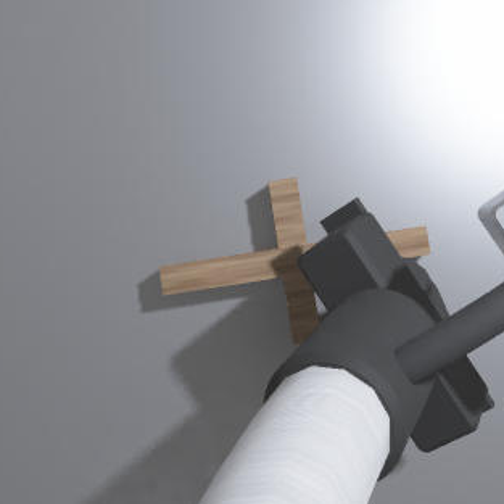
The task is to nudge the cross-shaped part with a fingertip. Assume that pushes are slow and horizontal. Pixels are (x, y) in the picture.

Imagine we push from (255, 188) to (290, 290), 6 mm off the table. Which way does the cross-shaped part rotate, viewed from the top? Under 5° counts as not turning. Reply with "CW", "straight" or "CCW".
CCW
